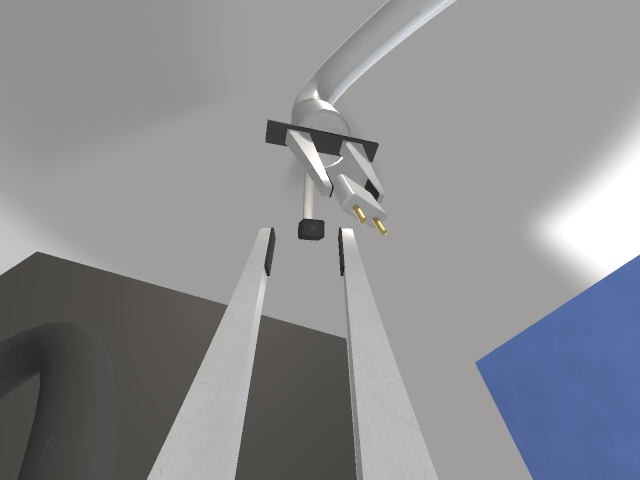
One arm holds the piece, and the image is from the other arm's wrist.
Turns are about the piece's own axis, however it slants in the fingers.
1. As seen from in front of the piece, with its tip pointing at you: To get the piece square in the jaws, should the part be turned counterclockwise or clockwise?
Counterclockwise

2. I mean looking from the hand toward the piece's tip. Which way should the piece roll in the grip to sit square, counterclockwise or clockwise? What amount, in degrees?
23.1° clockwise

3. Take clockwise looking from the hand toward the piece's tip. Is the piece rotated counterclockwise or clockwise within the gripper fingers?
Counterclockwise

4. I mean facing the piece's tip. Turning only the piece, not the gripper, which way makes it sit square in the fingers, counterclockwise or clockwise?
Counterclockwise
